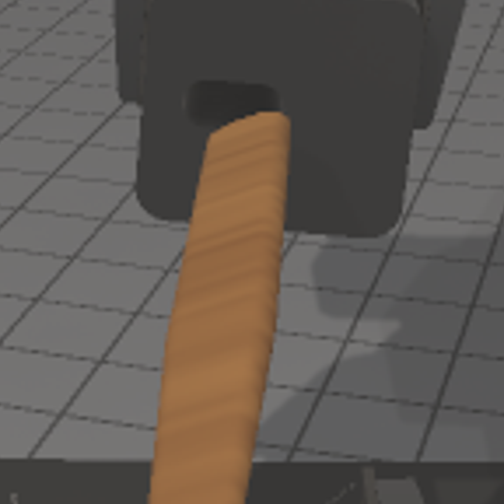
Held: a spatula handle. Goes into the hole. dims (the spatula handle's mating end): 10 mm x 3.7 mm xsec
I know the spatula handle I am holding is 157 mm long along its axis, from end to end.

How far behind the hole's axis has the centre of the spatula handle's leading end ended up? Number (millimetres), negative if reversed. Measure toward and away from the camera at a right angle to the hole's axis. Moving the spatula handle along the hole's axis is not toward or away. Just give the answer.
-0.9
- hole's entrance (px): [233, 106]
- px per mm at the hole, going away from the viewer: 7.8
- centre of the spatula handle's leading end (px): [250, 125]
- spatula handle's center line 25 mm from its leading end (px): [239, 200]
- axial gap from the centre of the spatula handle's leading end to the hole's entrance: 10.2 mm
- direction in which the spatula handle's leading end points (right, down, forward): [0.02, -0.27, 0.96]
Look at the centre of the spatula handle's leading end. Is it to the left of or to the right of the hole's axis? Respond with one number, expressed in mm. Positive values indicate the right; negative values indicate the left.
2.0
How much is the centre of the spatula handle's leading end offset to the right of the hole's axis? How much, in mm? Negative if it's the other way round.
2.0
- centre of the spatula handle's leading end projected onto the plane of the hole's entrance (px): [250, 99]
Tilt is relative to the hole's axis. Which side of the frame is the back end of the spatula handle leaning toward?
Left
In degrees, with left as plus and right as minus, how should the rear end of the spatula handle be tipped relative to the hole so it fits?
-2.8°
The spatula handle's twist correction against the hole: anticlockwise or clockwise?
The twist correction is clockwise.
